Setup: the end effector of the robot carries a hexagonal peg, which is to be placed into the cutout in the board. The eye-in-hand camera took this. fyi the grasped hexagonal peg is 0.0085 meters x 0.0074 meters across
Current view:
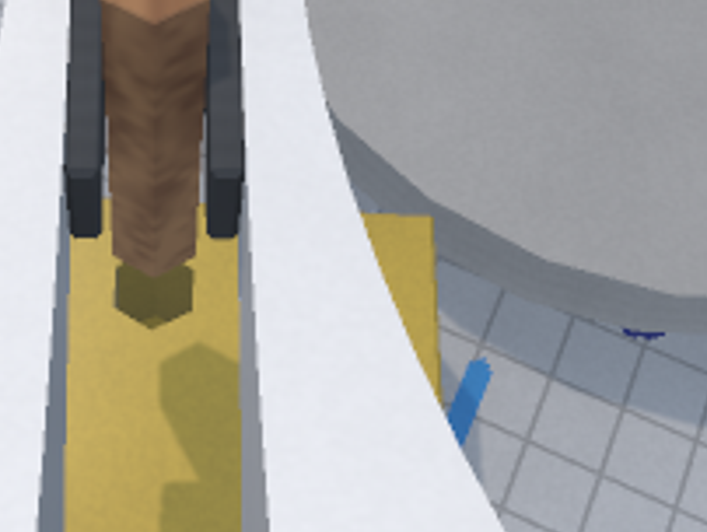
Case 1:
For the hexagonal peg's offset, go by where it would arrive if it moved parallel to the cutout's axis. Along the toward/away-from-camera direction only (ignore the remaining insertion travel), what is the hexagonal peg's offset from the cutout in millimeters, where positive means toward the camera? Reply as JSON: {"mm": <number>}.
{"mm": 1.8}
